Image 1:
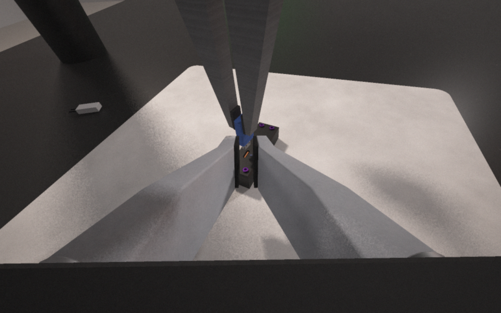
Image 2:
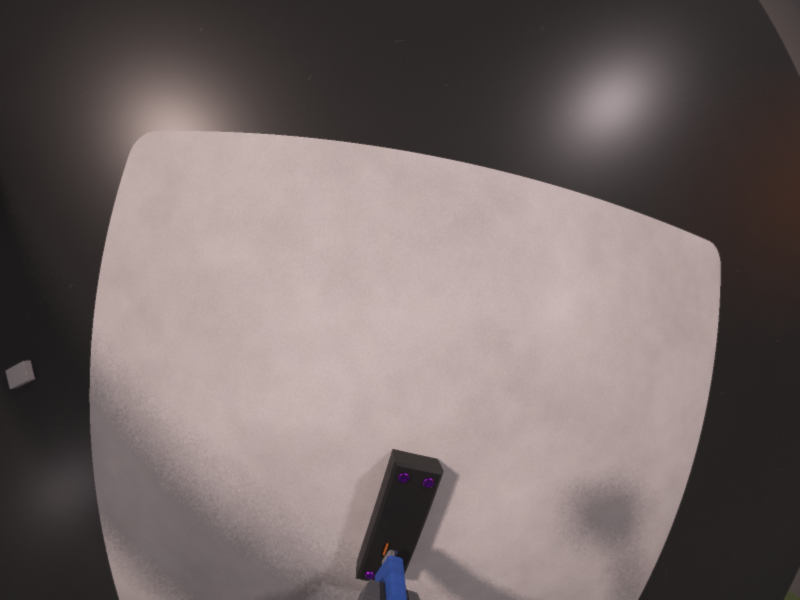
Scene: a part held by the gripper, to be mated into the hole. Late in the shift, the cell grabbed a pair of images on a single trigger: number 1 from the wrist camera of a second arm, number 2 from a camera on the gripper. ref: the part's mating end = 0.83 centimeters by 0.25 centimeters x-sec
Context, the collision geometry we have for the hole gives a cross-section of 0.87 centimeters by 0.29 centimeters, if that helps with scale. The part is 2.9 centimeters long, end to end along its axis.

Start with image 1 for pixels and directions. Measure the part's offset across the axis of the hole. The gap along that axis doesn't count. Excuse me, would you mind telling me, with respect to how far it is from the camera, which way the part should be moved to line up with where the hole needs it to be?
Nearer the camera
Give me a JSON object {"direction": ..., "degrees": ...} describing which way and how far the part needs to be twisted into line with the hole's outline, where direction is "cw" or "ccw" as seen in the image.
{"direction": "ccw", "degrees": 10}
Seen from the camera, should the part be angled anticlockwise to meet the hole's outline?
Yes
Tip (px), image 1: (246, 146)
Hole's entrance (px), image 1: (246, 153)
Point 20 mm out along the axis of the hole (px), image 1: (244, 135)
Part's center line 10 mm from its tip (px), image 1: (245, 137)
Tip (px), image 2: (388, 556)
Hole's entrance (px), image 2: (385, 550)
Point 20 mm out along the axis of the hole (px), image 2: (388, 580)
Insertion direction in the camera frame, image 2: [-0.08, 0.04, 1.00]
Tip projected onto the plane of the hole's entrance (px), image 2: (387, 547)
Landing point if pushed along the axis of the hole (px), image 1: (247, 152)
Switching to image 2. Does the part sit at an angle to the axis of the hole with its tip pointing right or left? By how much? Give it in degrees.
Right, 1 degree
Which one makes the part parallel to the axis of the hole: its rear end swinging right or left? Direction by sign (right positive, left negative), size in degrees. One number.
1
